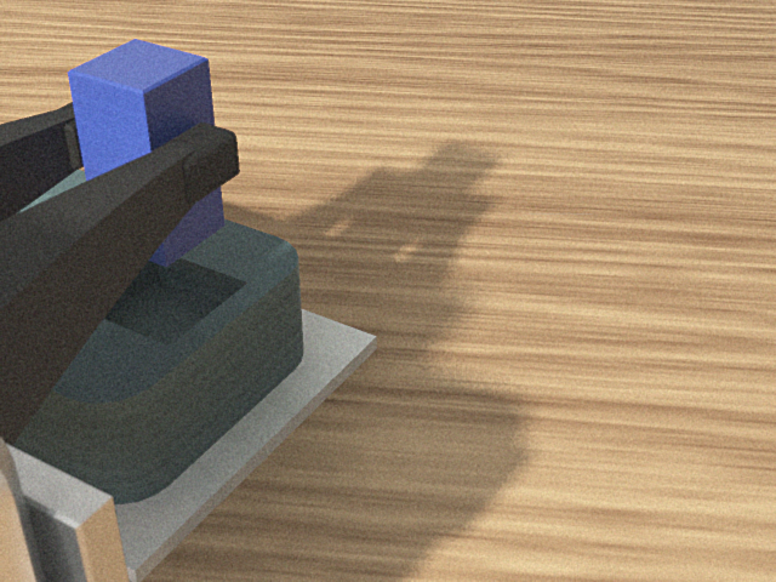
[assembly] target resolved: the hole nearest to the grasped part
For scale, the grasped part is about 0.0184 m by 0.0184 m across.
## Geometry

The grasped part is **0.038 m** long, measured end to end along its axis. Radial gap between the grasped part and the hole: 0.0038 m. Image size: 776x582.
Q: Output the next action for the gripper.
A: It's lined up and straight, so slide it straight in.

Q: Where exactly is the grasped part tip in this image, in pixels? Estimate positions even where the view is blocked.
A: (161, 235)

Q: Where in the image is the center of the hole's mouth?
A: (161, 294)

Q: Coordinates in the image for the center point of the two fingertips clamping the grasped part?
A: (165, 131)

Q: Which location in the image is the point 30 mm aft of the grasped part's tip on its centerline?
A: (143, 101)

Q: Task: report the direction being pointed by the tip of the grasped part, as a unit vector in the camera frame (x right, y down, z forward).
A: [0.00, 0.82, 0.57]

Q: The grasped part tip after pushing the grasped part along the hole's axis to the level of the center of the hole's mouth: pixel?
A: (169, 291)

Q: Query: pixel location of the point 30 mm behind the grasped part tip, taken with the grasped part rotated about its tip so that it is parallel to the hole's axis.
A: (143, 101)

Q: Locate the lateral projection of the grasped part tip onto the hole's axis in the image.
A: (153, 237)
